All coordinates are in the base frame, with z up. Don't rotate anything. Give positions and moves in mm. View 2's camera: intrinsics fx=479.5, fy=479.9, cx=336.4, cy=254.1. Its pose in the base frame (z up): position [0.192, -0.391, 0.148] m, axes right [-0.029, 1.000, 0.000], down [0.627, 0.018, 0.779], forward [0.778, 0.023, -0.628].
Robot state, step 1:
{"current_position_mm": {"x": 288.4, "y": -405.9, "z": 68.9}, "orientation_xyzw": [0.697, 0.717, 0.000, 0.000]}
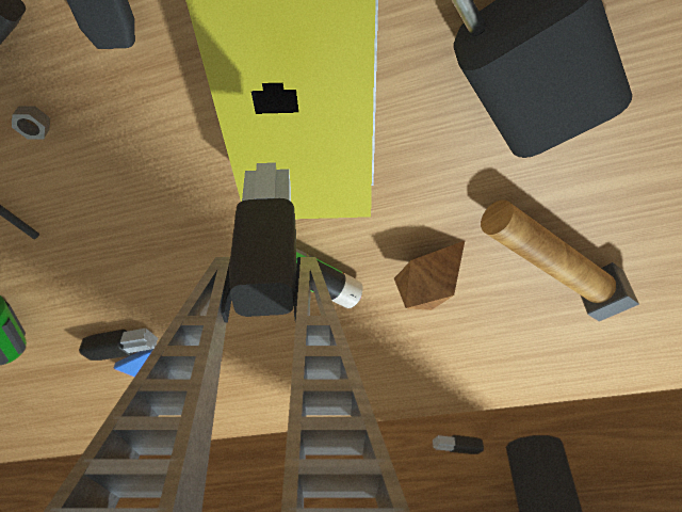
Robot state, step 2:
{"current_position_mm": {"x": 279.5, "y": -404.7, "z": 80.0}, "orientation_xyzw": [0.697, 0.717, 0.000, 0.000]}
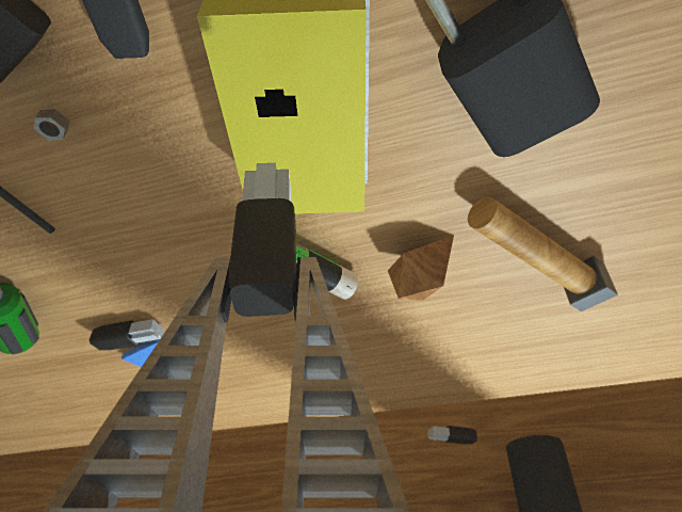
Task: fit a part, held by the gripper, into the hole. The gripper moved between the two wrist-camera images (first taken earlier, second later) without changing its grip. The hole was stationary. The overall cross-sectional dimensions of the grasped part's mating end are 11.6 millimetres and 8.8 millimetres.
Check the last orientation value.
[0.697, 0.717, 0.000, 0.000]

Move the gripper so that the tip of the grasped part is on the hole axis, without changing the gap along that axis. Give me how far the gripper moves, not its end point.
{"x": -2.8, "y": 0.1, "z": 0.0}
